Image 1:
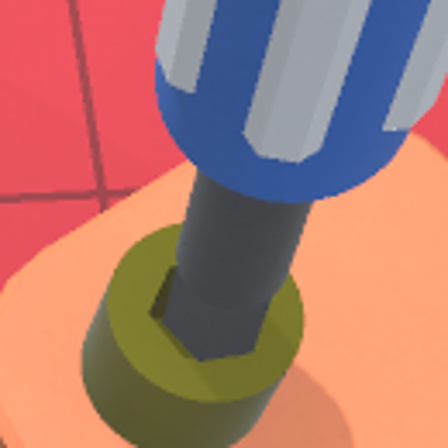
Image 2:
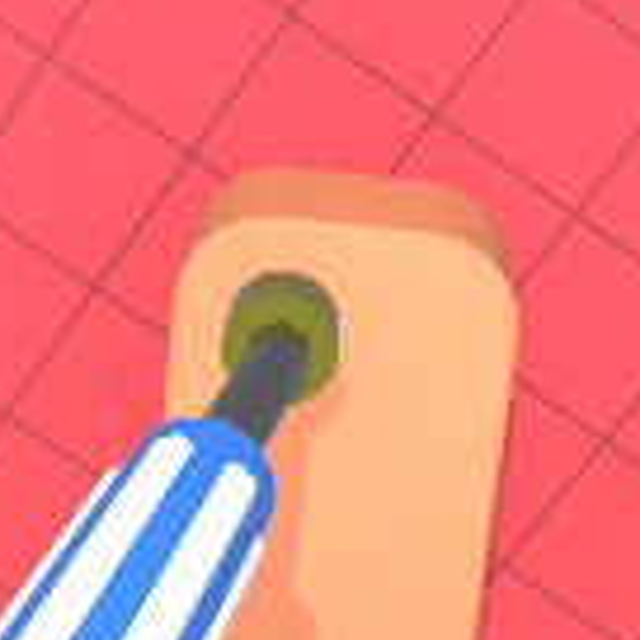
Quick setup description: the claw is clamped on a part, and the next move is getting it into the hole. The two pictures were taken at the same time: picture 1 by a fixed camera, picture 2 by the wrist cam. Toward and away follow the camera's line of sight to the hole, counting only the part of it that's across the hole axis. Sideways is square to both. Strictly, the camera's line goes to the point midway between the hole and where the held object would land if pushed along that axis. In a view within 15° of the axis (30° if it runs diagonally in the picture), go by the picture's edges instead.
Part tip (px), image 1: (215, 315)
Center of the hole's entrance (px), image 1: (206, 310)
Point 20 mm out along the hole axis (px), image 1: (284, 159)
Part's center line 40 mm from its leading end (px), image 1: (298, 41)
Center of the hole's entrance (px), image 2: (279, 351)
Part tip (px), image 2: (278, 359)
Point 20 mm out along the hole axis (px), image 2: (268, 422)
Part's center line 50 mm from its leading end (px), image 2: (159, 555)
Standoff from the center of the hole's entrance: 1 mm
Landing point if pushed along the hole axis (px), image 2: (278, 357)
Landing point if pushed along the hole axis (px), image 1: (213, 319)

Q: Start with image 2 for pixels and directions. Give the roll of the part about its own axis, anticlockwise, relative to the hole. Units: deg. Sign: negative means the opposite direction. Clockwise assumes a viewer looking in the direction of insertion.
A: 4.6

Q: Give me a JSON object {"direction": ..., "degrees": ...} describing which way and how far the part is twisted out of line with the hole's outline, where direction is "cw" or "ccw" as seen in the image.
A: {"direction": "ccw", "degrees": 4.6}

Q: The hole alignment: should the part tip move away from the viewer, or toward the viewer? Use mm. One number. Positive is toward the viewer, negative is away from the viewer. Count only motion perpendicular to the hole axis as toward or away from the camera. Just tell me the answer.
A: 1

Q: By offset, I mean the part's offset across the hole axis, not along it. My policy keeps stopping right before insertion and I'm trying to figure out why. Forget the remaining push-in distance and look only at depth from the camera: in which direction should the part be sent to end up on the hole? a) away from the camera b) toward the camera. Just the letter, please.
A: b

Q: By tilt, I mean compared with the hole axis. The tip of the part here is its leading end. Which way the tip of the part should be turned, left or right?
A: It should be turned to the left.

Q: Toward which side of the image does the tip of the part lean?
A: Right

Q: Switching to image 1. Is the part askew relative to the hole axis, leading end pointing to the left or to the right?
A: Right

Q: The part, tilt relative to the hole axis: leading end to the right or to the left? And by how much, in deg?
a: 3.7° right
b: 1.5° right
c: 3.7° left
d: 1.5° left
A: a
